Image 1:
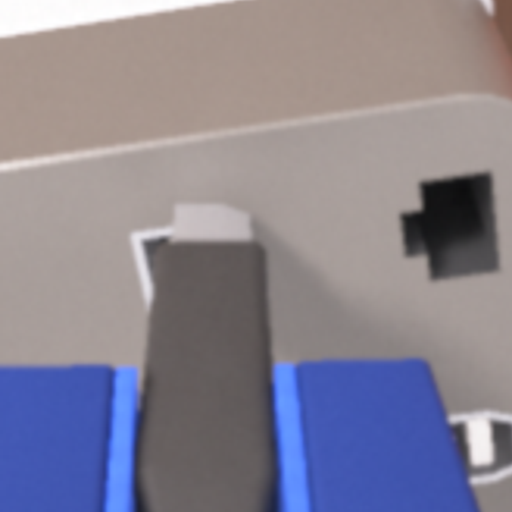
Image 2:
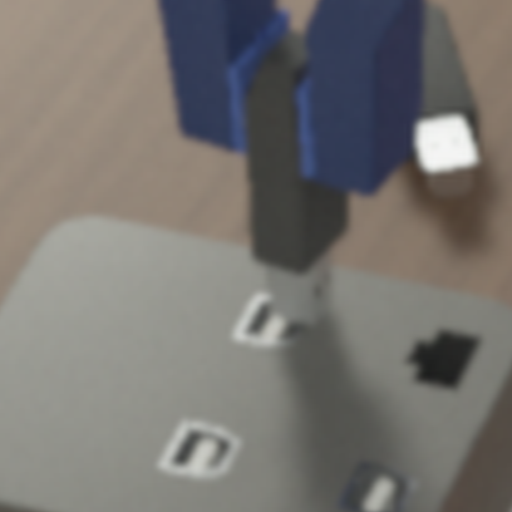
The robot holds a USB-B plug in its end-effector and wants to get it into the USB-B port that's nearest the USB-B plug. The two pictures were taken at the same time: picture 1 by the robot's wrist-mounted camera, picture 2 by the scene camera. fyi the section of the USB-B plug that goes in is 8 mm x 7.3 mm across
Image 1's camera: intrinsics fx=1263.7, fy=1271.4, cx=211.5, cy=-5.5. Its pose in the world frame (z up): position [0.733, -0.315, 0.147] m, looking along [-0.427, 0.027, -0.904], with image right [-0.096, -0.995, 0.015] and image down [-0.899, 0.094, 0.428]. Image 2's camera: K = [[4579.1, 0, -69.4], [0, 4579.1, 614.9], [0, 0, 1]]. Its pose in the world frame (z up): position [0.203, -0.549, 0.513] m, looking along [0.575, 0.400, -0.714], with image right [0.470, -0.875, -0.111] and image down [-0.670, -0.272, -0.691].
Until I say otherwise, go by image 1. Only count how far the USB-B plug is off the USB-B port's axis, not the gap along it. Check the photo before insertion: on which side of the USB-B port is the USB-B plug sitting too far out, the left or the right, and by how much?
The right, 2.7 mm
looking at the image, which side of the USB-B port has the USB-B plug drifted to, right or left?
right
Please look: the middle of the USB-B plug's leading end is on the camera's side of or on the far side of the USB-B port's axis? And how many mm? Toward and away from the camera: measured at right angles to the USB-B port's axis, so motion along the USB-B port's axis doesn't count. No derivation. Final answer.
camera's side, 3.9 mm
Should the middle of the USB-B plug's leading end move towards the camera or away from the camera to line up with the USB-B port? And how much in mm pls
away, 3.9 mm
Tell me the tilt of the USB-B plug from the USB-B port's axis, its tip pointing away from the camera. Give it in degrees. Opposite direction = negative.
5
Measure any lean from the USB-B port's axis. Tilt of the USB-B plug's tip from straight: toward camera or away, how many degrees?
Away, 5°
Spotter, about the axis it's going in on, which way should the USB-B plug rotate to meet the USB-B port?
Counterclockwise
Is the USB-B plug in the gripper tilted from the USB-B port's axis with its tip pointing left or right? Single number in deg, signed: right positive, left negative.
1
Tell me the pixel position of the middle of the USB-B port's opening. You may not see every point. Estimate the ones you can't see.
[186, 267]
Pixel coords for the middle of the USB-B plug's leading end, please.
[213, 238]
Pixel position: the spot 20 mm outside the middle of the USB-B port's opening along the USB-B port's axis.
[185, 412]
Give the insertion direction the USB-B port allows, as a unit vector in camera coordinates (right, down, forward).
[-0.02, -0.43, 0.90]
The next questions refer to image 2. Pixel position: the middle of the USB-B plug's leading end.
[302, 308]
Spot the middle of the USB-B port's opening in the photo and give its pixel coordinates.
[274, 321]
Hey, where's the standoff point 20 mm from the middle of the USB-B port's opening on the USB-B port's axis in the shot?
[266, 222]
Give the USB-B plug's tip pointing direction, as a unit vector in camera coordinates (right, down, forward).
[0.08, 0.76, 0.65]
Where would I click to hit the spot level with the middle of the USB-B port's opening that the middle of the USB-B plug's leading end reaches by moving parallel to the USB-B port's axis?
[303, 311]
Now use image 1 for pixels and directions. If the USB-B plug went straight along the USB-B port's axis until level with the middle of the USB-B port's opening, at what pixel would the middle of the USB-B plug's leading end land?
[212, 234]
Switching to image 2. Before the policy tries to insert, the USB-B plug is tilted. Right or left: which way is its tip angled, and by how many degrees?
Left, 2 degrees
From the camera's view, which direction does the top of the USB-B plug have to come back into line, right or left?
Left
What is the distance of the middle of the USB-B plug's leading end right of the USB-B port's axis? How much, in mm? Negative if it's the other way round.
4.4
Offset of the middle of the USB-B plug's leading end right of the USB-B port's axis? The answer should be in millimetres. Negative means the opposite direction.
4.4
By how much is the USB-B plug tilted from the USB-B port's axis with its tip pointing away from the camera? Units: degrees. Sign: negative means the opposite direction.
-5
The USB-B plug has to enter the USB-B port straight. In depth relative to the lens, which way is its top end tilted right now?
Away from the lens
